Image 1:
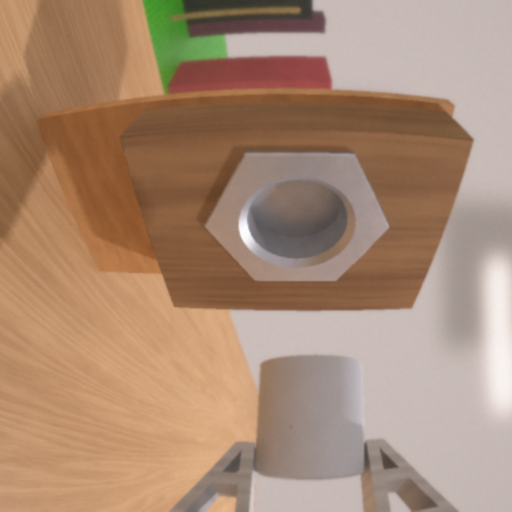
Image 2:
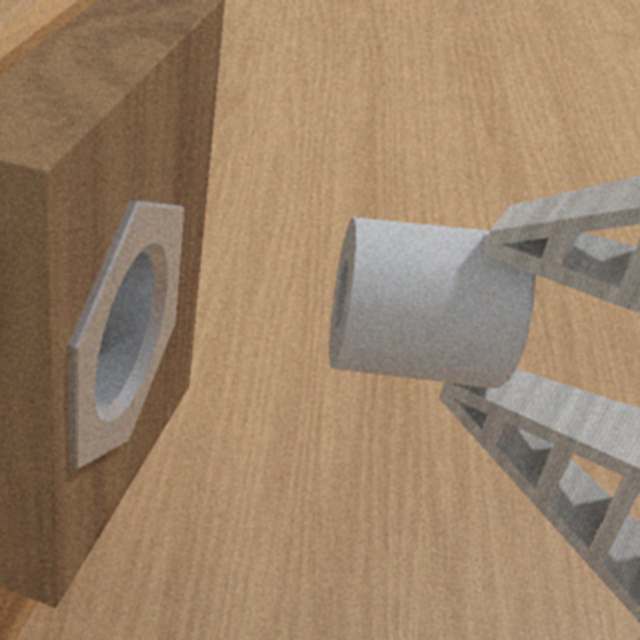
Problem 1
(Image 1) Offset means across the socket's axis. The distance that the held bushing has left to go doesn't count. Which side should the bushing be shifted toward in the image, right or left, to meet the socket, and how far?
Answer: Left, 2.2 mm

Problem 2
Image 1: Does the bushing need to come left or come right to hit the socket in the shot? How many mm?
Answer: Left, 2.2 mm

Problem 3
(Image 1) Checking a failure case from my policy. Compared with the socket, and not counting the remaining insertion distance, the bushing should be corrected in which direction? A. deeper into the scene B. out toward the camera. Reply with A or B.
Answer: B

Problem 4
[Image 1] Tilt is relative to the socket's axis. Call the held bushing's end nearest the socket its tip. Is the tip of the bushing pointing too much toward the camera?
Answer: Yes

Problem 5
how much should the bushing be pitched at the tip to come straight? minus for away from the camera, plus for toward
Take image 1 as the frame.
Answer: -15°

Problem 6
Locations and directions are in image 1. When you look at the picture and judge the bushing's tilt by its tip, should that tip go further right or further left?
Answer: The tip should go further left.
